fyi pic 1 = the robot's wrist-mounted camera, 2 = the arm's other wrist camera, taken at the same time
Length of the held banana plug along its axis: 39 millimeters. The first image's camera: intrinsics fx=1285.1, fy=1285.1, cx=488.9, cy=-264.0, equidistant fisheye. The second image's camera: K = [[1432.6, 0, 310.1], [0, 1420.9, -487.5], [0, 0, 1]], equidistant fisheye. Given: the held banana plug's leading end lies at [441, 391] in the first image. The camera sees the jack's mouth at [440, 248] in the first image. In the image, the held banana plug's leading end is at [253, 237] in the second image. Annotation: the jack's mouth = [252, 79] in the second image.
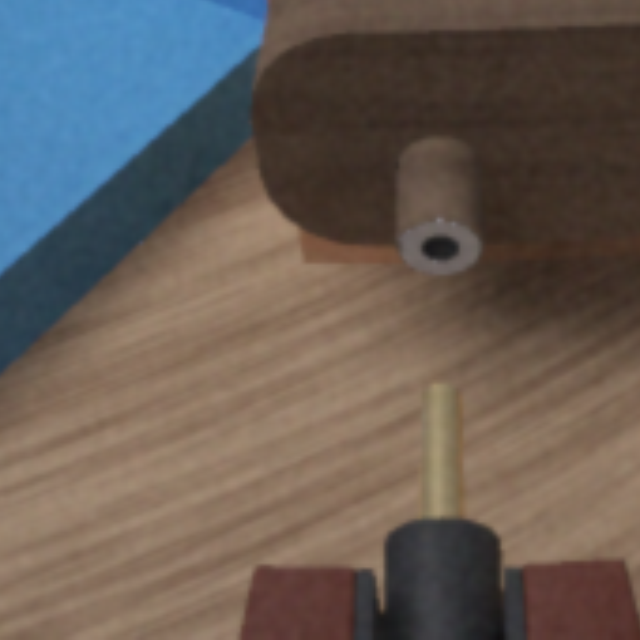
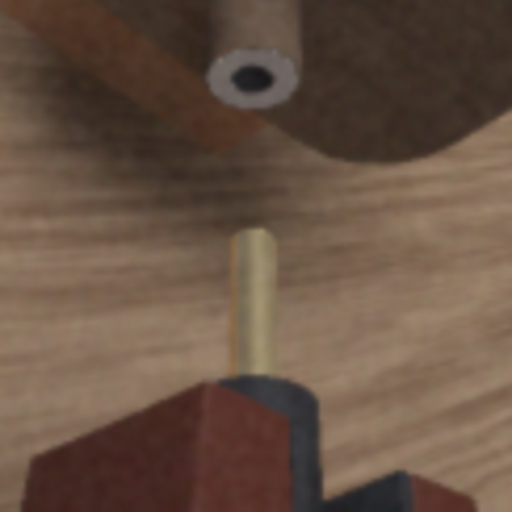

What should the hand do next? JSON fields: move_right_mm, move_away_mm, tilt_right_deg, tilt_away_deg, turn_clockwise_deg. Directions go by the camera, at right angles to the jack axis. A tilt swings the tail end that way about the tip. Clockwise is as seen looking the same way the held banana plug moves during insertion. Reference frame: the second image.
{"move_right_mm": 0.0, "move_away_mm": 0.0, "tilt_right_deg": 0, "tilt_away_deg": 0, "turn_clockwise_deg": 0}

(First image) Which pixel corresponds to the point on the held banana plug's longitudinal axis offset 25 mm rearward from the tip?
[443, 611]

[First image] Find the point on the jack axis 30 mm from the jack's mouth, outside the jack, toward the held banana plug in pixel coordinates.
[442, 474]

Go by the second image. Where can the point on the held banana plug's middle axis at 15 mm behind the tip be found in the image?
[253, 376]

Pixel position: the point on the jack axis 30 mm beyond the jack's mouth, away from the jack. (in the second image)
[254, 328]

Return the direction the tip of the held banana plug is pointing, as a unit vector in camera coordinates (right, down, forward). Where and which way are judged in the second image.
[-0.03, -0.41, 0.91]

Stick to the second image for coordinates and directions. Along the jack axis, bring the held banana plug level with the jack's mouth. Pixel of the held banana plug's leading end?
[252, 79]

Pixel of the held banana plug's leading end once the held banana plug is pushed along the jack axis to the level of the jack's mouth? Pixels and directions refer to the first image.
[440, 248]

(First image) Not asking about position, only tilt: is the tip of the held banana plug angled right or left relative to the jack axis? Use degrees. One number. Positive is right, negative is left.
0.2
